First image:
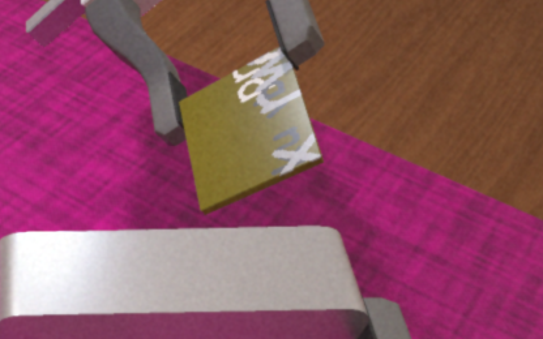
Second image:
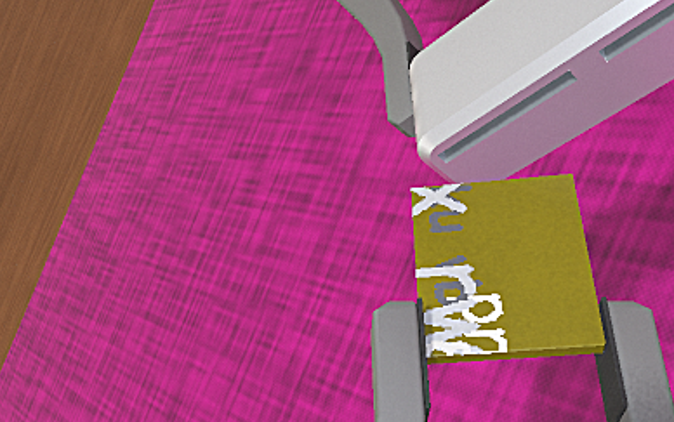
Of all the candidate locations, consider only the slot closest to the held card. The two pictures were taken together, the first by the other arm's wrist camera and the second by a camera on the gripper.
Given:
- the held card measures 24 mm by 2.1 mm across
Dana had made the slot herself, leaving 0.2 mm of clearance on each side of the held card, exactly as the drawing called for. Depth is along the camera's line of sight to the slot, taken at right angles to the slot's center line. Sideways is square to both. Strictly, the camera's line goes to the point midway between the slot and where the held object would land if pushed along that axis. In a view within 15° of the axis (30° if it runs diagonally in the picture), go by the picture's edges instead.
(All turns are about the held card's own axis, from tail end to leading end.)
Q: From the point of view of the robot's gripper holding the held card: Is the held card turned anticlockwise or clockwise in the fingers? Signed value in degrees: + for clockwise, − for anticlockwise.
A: -7.6
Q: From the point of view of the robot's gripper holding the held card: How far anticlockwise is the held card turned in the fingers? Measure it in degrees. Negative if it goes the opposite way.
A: 7.6
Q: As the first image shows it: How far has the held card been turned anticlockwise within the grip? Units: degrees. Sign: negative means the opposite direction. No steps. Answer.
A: -7.6
